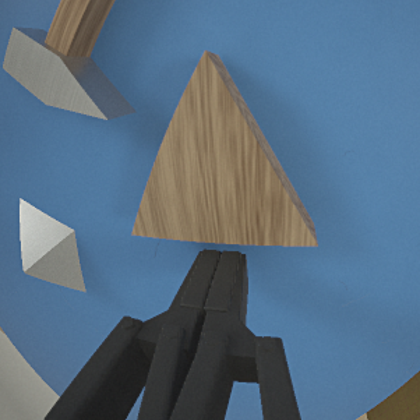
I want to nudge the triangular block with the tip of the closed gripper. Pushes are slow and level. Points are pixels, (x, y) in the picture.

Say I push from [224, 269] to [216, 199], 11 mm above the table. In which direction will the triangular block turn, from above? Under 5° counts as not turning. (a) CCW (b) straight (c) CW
b
